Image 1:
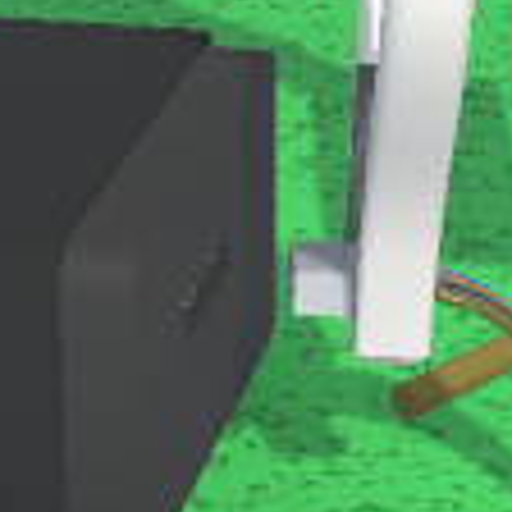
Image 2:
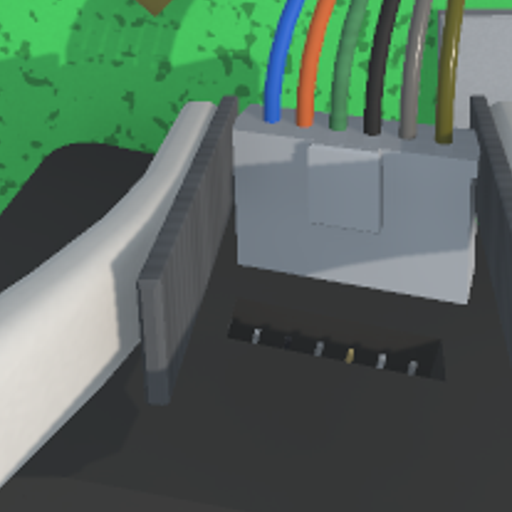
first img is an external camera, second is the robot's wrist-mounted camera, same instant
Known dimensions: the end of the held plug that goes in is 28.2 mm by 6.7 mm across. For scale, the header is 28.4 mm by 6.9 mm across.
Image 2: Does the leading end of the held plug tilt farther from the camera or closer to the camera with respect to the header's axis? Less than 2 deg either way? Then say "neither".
neither

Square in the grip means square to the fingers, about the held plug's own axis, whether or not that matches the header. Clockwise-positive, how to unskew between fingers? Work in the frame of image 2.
-14.7°

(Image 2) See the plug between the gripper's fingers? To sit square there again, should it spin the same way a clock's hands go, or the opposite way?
It should spin the opposite way to a clock's hands, by 14.7°.

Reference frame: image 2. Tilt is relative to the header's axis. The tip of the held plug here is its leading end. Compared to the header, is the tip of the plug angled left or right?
Right.

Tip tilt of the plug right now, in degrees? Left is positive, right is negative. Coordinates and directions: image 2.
-13.8°

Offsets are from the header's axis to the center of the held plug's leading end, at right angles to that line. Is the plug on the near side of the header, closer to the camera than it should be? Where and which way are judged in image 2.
Yes

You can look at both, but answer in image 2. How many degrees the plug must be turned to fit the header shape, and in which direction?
14.7° counterclockwise
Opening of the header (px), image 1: (208, 285)
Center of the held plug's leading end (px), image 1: (291, 276)
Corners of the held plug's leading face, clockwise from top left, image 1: (289, 239), (295, 271), (292, 314), (287, 280)
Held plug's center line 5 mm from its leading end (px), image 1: (323, 277)
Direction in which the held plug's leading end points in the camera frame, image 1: [-0.99, -0.04, 0.11]
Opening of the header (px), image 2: (338, 338)
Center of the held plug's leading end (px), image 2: (355, 267)
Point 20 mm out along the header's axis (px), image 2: (374, 208)
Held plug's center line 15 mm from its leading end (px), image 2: (355, 155)
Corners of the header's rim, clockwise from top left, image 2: (236, 297), (441, 339), (446, 381), (226, 337)
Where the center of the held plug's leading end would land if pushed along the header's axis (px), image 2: (332, 353)
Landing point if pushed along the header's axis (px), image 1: (209, 268)

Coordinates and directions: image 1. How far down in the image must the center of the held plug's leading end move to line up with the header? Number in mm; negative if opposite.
+2.7

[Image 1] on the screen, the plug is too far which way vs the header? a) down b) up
b

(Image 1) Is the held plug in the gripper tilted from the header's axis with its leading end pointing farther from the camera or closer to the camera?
Closer
